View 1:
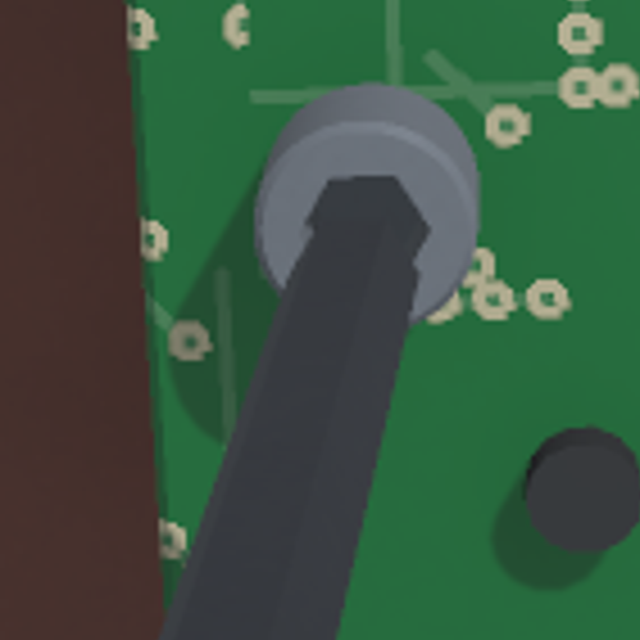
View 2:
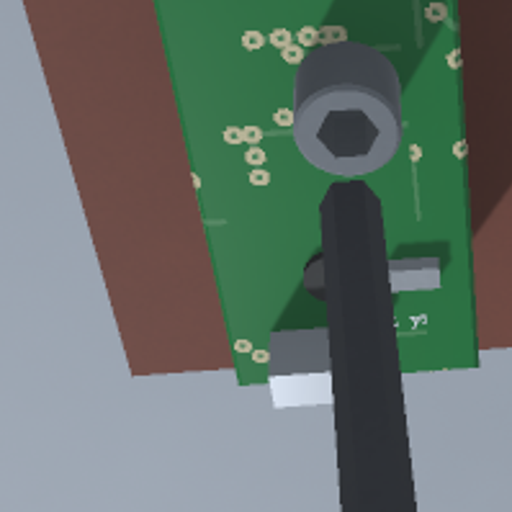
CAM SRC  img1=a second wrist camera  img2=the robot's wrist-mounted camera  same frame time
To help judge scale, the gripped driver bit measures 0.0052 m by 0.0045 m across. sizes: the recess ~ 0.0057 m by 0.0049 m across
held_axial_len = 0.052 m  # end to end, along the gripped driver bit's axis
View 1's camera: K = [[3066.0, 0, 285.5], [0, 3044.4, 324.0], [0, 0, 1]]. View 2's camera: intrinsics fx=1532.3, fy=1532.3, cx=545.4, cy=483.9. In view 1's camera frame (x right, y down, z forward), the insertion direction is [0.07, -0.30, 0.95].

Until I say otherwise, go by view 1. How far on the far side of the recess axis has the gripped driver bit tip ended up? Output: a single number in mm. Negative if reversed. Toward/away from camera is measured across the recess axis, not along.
-0.8
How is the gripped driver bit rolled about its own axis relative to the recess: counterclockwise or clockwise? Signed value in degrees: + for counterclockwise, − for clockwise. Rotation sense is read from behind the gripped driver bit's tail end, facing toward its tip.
-1
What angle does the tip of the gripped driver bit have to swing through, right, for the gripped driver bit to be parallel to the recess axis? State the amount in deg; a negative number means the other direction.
-2
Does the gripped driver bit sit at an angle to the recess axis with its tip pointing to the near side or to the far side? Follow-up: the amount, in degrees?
2° to the near side
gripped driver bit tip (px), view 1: [355, 271]
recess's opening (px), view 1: [364, 231]
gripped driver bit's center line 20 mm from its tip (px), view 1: [302, 452]
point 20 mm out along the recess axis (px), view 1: [341, 381]
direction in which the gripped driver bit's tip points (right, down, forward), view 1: [0.11, -0.33, 0.94]
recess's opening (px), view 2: [348, 133]
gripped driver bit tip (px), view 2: [349, 200]
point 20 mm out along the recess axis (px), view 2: [350, 278]
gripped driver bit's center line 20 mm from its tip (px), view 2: [364, 354]
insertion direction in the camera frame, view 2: [-0.10, -0.73, 0.67]
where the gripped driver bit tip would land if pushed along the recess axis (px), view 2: [348, 141]
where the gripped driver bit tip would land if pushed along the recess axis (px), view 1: [364, 213]
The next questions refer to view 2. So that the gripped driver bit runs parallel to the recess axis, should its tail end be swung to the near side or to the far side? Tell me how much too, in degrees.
1° to the far side
